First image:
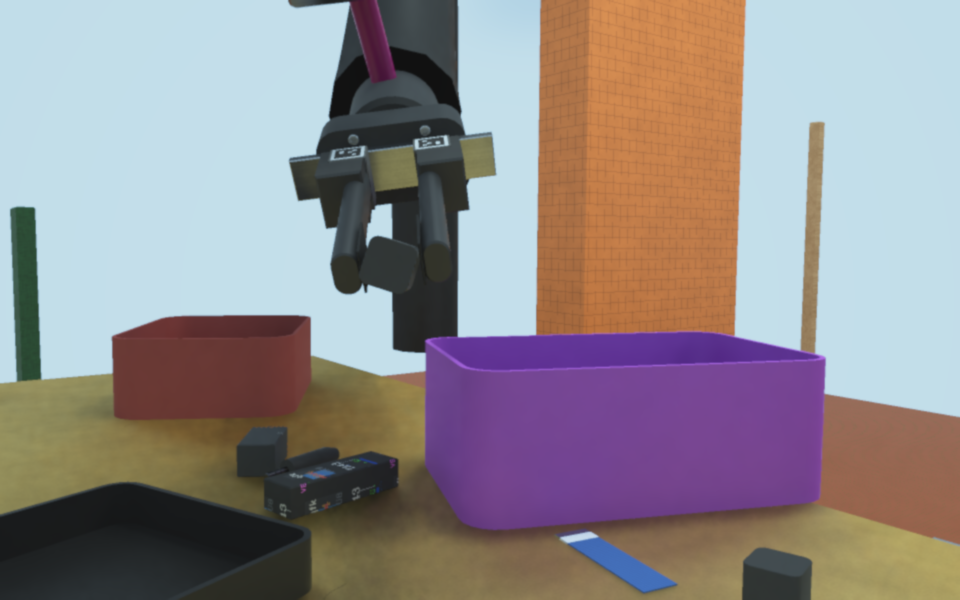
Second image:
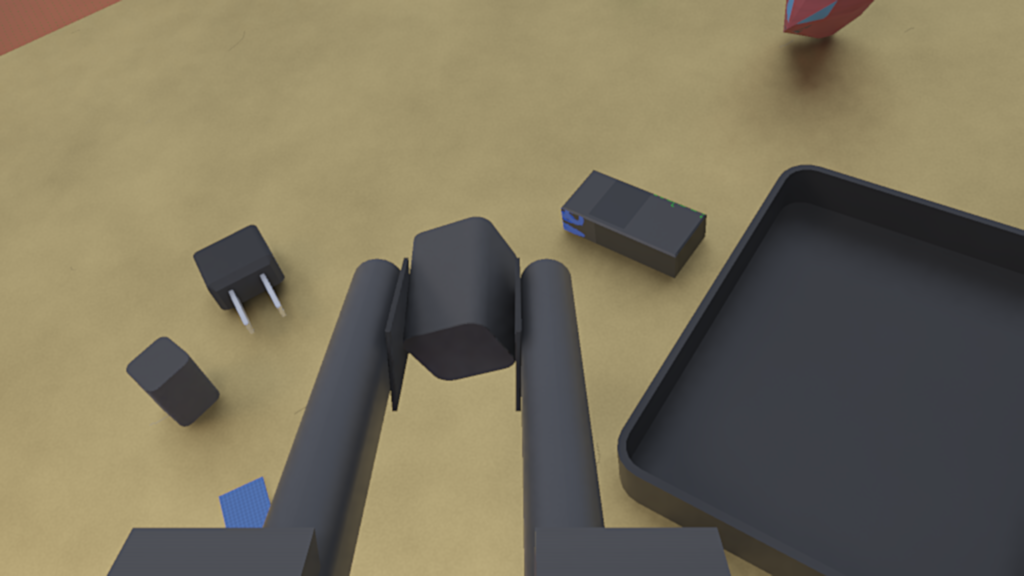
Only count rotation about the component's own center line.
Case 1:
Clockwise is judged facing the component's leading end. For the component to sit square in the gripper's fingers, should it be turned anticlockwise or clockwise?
anticlockwise
